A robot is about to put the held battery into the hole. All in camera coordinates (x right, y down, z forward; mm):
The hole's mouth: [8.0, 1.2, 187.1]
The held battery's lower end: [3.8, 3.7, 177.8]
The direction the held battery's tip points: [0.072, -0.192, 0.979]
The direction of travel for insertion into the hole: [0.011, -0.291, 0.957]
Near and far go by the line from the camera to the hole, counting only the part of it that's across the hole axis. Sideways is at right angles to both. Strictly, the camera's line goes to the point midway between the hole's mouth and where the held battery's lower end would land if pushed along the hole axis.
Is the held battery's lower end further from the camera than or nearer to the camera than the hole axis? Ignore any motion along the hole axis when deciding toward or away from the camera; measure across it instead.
Nearer

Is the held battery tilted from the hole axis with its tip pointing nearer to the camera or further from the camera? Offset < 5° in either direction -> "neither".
Further

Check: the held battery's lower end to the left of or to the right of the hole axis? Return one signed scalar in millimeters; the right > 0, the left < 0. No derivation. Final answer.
-4.0

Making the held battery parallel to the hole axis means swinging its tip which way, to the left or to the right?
Left
